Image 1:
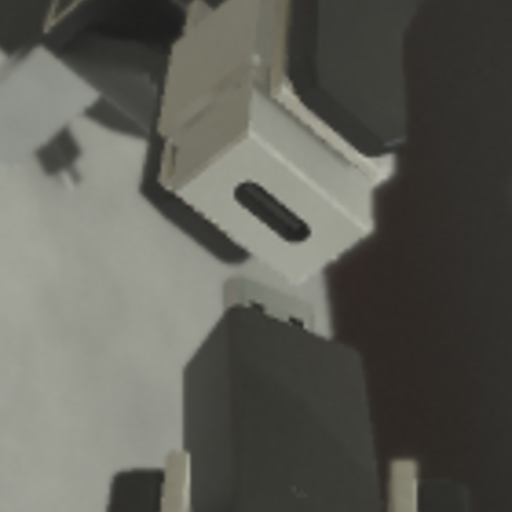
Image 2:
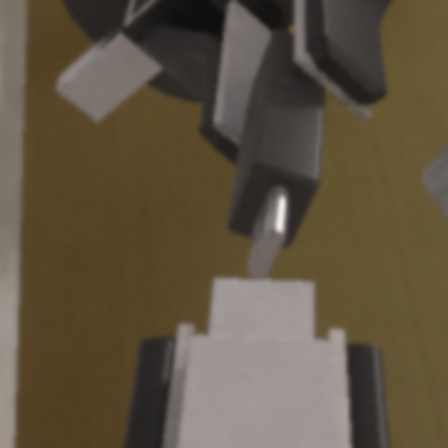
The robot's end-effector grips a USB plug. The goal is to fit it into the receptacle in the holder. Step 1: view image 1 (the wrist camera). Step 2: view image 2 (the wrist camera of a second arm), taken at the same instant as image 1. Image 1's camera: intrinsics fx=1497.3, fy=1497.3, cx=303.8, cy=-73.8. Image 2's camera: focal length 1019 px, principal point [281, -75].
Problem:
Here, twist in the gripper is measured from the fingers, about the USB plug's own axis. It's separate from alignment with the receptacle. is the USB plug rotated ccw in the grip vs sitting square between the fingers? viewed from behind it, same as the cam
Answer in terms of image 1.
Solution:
no
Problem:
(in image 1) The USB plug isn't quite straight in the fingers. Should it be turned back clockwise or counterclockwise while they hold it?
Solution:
It should be turned back counterclockwise, 28.7 degrees.
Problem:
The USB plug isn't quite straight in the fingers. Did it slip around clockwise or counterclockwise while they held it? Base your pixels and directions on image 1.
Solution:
It slipped around clockwise, 28.7 degrees.
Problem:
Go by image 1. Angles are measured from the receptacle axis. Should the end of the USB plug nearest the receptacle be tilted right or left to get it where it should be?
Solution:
right
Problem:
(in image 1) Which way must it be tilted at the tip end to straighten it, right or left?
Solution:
right
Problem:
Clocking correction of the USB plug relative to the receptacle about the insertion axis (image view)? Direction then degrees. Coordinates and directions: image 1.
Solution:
CW 15.4 deg
